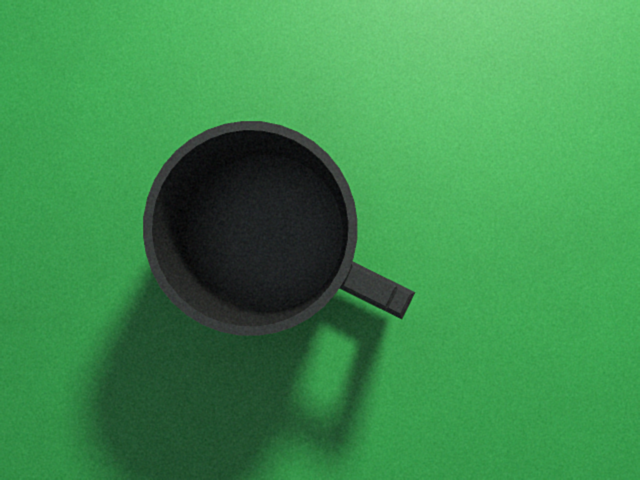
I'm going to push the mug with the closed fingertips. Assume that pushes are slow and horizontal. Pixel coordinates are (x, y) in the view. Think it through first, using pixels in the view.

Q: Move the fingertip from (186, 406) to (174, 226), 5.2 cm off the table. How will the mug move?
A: Center of mass: (271, 237)
Looking along the push, its line passes 4.0 cm left of the center of mass.
Pushing on the left turns it clockwise.
Answer: It slides, and turns clockwise by about 40° (seen from above).
